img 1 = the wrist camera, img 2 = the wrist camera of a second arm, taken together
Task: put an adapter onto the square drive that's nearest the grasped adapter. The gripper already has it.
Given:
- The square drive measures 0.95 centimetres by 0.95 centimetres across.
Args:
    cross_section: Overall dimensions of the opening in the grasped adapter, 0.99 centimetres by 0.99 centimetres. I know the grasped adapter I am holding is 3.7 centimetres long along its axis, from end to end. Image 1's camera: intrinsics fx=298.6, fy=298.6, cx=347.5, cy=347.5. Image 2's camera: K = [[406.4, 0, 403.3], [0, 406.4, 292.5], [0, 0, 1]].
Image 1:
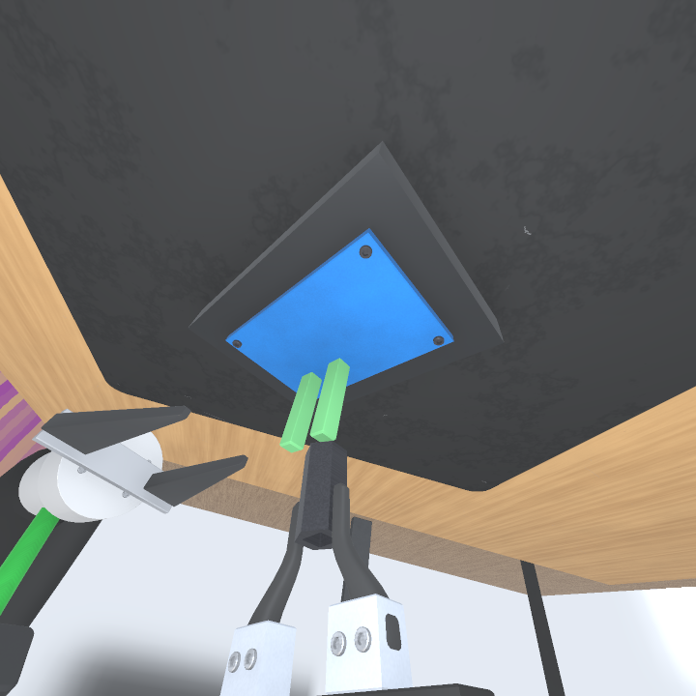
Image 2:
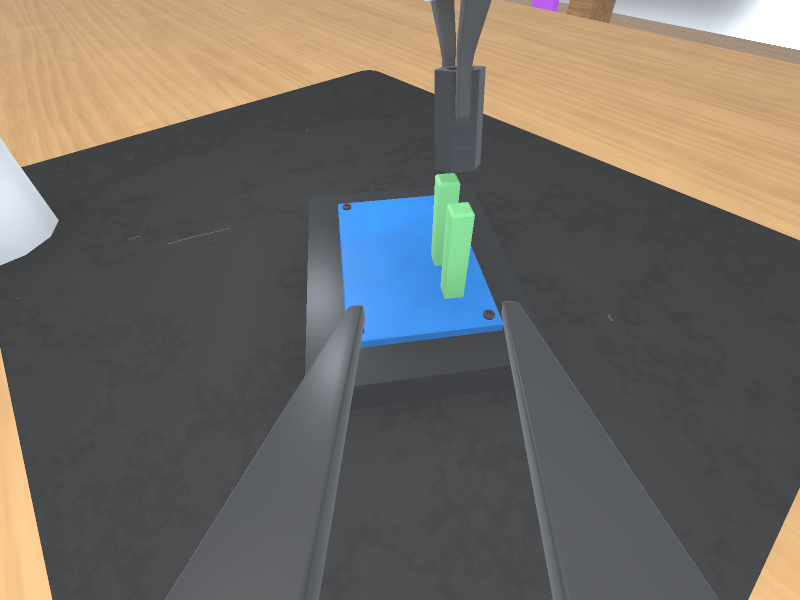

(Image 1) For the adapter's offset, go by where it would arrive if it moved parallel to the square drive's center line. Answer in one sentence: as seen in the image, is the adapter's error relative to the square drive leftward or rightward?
Its error is rightward.
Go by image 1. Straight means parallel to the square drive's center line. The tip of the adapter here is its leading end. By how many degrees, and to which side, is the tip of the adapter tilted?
7° to the left
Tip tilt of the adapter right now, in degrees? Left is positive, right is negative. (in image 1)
+7°
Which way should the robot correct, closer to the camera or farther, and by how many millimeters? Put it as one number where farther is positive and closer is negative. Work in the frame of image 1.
-3 mm
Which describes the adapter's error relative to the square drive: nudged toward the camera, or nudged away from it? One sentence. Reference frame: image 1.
It's nudged away from the camera.
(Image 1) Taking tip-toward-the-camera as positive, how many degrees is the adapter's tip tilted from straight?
-9 degrees
